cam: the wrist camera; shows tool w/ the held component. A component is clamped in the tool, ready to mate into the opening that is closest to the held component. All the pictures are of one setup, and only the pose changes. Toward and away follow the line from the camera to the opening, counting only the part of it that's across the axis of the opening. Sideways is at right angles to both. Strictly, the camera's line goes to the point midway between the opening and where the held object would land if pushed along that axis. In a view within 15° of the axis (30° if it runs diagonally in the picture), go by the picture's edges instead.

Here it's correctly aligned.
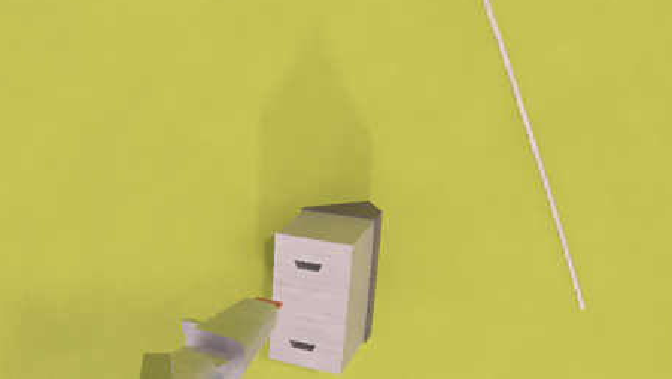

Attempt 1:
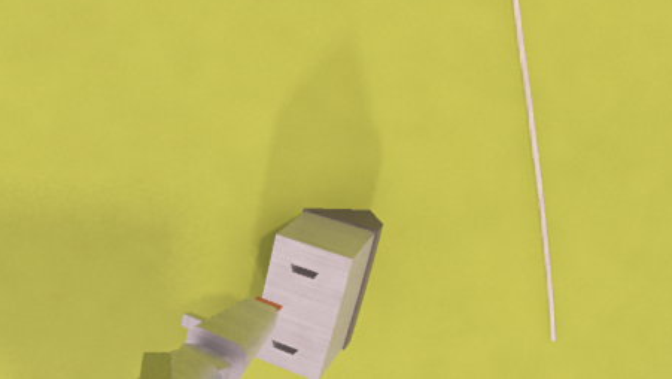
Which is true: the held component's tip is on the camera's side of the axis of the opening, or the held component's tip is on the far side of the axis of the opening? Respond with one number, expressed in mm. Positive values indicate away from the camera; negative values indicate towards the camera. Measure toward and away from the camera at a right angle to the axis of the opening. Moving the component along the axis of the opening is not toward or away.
-0.2

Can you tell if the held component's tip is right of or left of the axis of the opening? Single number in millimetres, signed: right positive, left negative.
-0.3

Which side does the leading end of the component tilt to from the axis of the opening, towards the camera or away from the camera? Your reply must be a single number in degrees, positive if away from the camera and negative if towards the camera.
0
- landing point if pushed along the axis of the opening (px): [303, 270]
